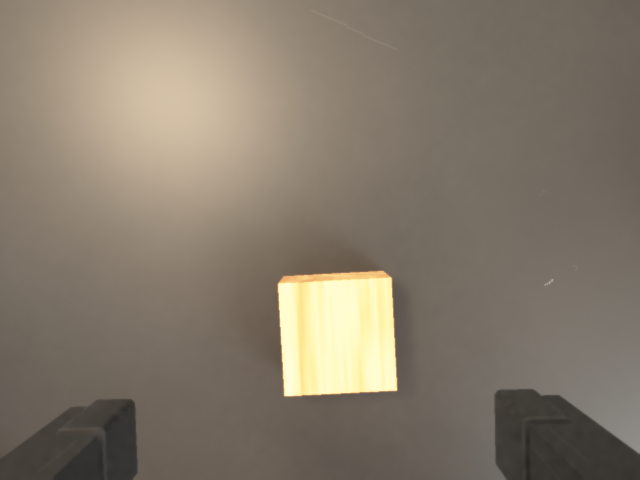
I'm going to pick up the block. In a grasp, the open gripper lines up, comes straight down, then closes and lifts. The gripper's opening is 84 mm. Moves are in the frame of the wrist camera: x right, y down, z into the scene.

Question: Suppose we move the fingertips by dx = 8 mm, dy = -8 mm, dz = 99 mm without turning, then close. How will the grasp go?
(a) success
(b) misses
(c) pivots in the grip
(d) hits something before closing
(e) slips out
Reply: b
